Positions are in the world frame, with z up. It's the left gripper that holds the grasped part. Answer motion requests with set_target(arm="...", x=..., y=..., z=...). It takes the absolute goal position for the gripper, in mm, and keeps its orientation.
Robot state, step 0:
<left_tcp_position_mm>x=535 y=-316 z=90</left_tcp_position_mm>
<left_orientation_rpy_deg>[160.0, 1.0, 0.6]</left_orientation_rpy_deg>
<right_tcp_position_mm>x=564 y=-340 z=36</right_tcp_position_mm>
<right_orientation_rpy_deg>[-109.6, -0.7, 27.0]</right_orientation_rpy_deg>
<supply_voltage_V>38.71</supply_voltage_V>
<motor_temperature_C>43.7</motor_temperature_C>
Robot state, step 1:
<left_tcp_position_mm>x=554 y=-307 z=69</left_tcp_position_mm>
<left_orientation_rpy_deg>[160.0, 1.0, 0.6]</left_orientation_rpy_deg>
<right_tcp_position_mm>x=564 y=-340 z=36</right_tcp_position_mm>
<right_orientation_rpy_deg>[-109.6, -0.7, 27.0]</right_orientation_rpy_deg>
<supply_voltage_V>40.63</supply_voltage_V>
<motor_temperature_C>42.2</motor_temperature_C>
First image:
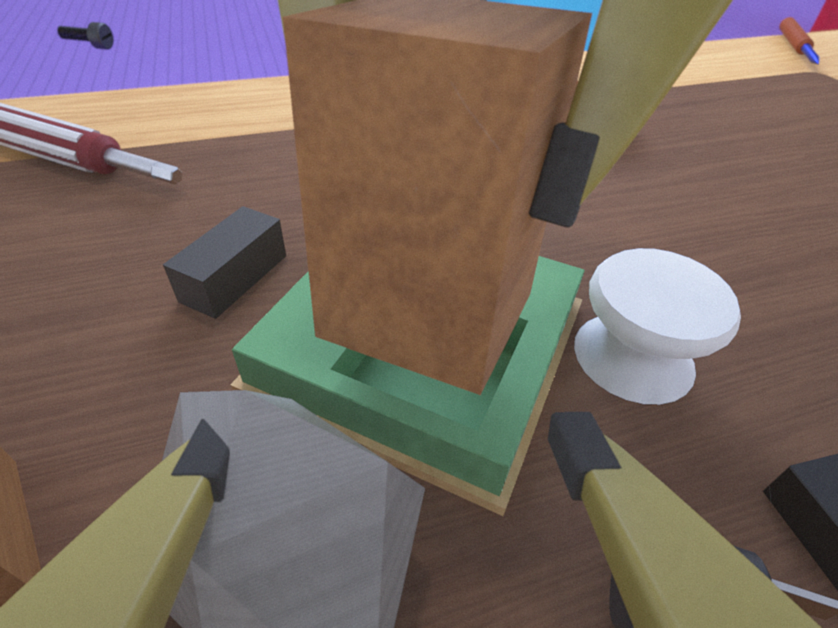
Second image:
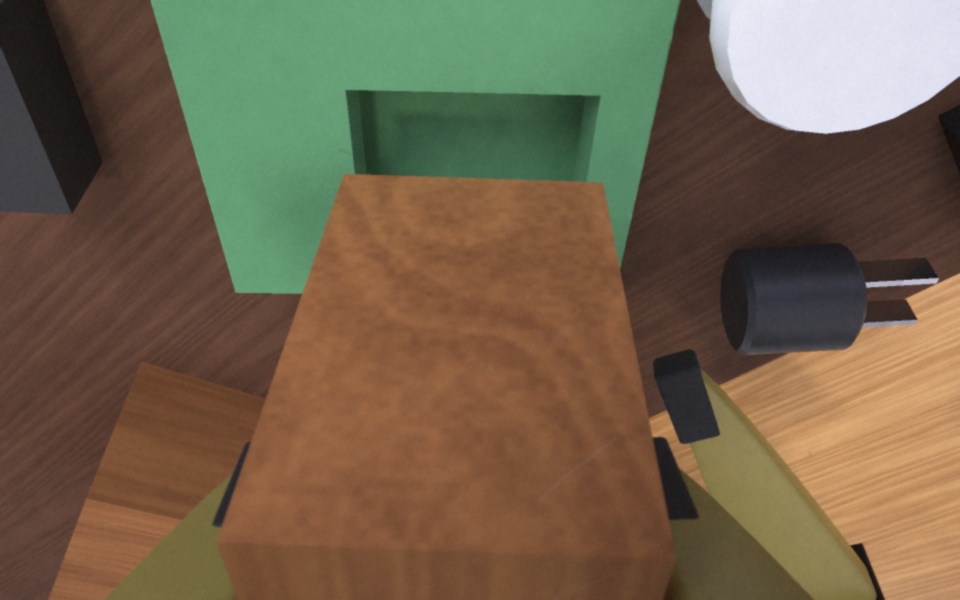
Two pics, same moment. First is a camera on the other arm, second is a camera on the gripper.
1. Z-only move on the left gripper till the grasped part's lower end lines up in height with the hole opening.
set_target(arm="left", x=554, y=-307, z=53)

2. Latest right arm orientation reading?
[-109.6, -0.7, 27.0]
